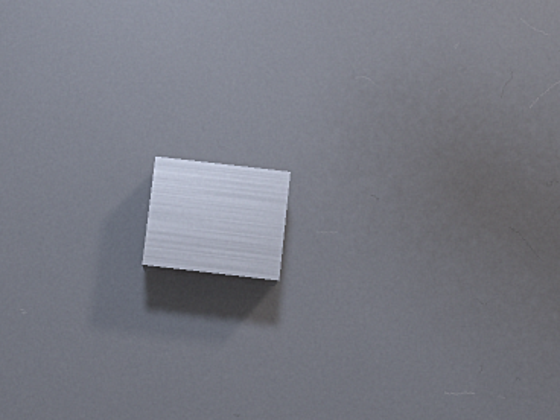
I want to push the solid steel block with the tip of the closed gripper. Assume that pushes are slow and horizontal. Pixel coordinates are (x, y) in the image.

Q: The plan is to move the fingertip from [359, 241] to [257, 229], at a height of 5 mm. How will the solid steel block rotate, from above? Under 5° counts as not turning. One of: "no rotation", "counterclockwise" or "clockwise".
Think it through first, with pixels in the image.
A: In the image, it goes mostly left.
The center of mass is at [215, 222].
The push's line passes through the center of mass.
Pushing left, through the center of mass, slides it with almost no turn.
Answer: no rotation
